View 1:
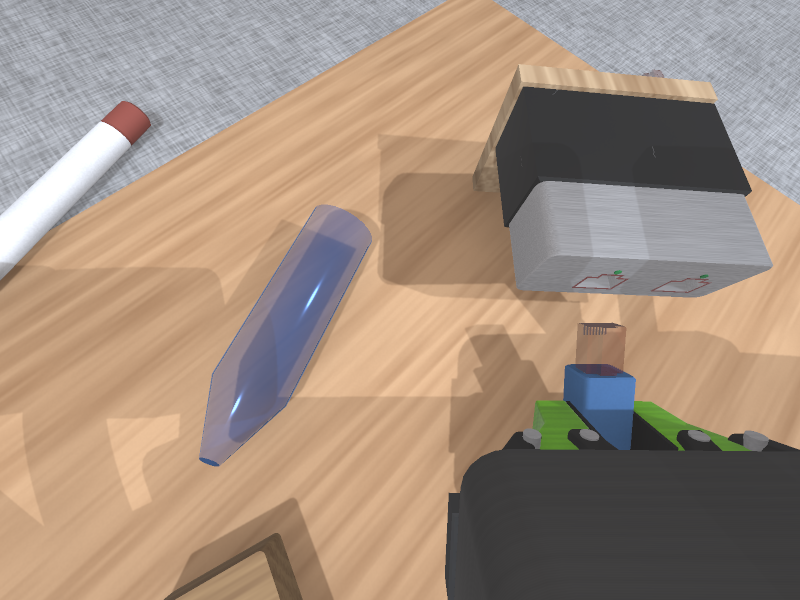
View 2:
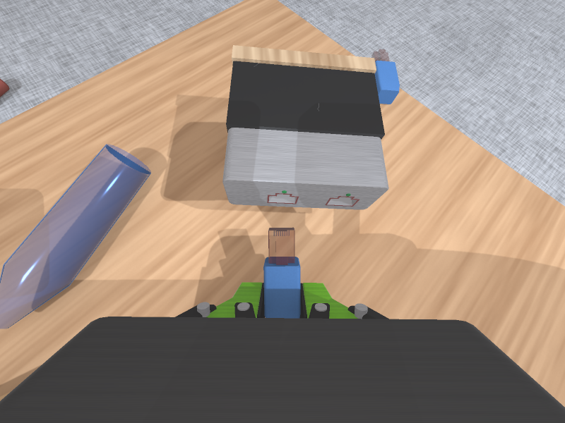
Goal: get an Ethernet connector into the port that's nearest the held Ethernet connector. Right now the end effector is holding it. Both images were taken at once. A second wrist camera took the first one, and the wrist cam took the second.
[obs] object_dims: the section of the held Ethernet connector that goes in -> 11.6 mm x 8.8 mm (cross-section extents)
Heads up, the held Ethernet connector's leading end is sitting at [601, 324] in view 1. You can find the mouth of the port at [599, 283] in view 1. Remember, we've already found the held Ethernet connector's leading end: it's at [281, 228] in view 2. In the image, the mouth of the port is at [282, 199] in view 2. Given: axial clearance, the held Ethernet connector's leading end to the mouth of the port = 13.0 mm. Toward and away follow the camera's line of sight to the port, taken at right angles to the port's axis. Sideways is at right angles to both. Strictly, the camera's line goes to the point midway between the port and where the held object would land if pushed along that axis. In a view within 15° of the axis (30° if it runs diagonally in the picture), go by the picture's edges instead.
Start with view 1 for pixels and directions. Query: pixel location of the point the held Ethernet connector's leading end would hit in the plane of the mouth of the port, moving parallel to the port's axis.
[593, 286]
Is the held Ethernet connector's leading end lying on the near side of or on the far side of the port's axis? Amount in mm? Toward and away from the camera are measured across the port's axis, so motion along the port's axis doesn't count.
2.5 mm to the far side
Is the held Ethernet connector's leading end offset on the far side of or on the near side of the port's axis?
far side
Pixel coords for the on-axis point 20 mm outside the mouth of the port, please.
[612, 344]
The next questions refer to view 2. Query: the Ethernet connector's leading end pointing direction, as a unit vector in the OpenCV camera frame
[-0.01, -0.99, -0.12]
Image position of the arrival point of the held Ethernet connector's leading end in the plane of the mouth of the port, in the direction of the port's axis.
[281, 202]
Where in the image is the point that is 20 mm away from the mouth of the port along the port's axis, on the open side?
[282, 242]
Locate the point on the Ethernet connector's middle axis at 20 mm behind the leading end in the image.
[282, 271]
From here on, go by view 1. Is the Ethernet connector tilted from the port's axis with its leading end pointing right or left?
right
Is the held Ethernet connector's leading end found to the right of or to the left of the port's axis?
left
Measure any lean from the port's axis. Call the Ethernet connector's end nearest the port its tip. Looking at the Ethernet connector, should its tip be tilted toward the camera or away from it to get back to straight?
away
